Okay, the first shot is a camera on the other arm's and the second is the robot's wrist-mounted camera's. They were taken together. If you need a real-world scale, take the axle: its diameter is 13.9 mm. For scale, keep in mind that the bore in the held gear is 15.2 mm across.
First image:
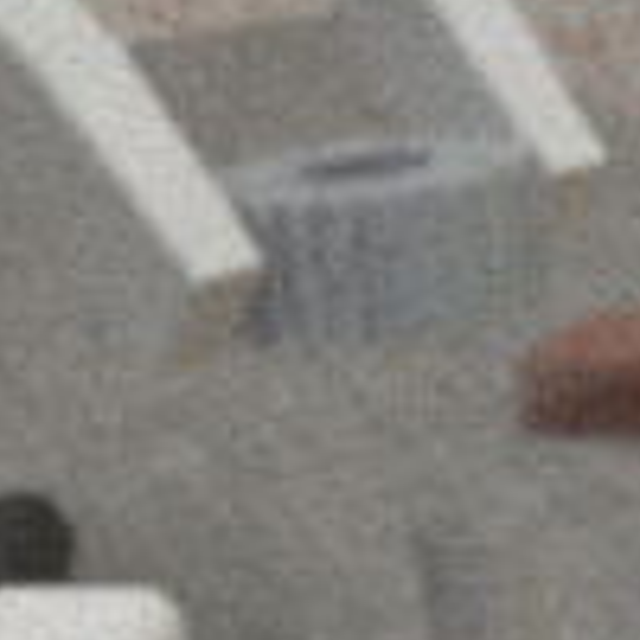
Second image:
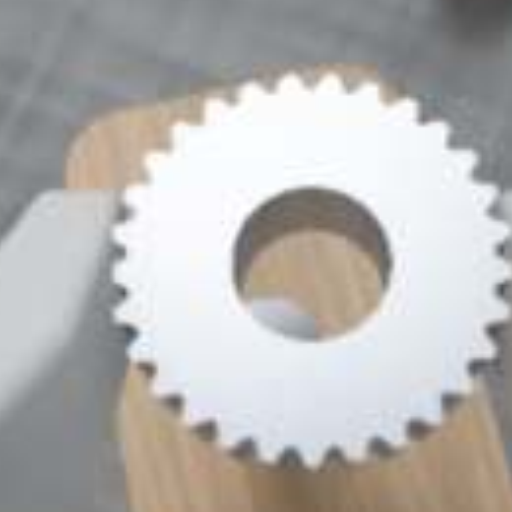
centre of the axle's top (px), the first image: (468, 523)
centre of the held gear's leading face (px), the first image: (387, 302)
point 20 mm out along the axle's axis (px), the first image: (435, 357)
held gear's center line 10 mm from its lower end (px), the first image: (370, 210)
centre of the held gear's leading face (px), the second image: (312, 299)
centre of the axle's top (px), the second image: (270, 349)
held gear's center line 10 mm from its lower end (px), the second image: (311, 274)
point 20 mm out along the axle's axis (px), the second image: (267, 315)
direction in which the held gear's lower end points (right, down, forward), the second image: [0.01, 0.24, 0.97]
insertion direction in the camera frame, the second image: [-0.02, 0.24, 0.97]
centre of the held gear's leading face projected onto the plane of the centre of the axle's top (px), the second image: (308, 348)
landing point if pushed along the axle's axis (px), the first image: (434, 537)
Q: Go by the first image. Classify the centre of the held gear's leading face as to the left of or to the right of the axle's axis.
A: left
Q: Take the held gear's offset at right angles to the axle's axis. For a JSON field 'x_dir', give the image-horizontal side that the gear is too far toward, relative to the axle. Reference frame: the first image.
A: left
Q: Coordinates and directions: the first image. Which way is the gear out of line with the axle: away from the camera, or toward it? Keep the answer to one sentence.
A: It is out of line toward the camera.
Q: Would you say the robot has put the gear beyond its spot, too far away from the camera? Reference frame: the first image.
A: No
